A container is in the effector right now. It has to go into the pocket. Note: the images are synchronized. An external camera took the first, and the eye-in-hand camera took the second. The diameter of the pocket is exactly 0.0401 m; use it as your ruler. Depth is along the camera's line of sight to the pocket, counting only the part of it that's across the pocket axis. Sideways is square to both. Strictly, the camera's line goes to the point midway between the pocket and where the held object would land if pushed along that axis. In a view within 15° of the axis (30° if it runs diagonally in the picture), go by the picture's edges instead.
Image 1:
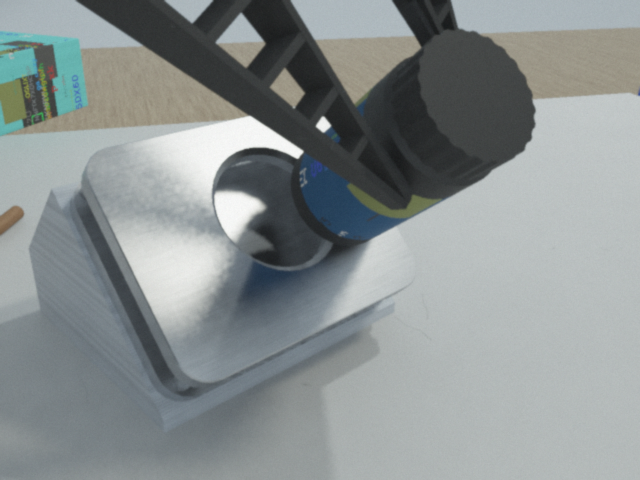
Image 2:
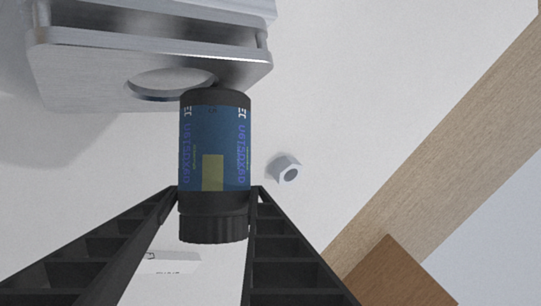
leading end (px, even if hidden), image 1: (339, 193)
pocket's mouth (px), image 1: (277, 206)
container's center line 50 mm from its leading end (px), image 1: (424, 133)
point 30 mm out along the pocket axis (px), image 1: (323, 158)
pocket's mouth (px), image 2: (173, 86)
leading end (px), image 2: (216, 96)
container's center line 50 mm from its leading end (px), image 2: (214, 190)
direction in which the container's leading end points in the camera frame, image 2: [0.00, -1.00, 0.07]
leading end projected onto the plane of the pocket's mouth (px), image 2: (215, 90)
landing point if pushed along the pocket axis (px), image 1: (334, 198)

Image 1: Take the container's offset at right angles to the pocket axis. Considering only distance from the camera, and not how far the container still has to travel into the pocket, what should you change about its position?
Move it closer to the camera

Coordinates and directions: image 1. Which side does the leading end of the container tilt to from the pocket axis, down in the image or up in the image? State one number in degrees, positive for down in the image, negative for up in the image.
-4

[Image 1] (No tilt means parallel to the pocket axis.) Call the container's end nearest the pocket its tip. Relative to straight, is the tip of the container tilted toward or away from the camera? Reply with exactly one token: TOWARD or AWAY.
AWAY

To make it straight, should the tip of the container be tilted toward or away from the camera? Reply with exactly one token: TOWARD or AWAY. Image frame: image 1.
TOWARD

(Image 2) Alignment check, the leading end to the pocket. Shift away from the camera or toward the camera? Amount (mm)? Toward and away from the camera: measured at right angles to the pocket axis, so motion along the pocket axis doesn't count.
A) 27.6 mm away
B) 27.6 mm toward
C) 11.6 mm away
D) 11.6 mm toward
D
